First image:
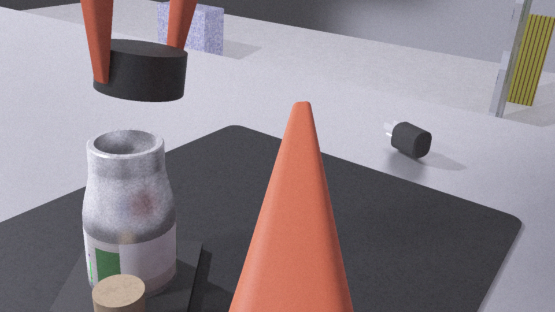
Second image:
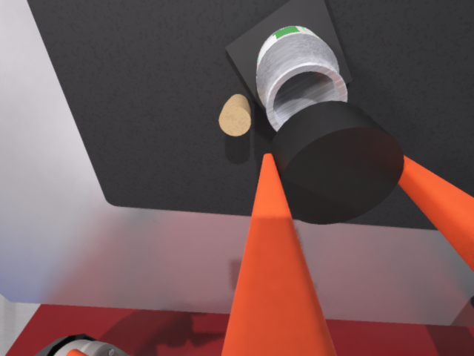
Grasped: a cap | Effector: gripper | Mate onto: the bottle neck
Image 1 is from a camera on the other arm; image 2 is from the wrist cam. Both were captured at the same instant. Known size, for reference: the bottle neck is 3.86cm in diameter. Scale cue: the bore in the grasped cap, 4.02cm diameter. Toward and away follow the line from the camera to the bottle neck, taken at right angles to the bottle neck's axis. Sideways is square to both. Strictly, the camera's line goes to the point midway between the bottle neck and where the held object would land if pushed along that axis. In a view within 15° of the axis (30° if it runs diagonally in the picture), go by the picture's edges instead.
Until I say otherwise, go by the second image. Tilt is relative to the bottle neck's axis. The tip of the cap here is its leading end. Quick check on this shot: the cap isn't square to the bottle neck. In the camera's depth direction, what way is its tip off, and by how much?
Toward the camera, 4.8°

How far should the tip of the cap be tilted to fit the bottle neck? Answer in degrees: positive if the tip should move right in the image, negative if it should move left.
+6.5°

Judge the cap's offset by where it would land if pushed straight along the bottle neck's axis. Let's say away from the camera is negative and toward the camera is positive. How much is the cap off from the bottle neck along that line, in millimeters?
-8.7 mm

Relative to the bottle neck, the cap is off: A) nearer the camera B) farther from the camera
B

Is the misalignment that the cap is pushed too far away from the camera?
Yes
